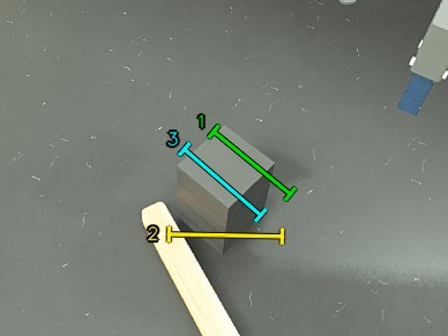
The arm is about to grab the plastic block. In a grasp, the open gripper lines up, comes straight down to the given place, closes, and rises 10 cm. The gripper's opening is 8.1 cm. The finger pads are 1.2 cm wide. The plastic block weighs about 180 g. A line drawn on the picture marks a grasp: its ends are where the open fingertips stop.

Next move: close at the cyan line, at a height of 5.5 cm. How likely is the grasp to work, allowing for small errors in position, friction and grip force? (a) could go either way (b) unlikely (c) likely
c
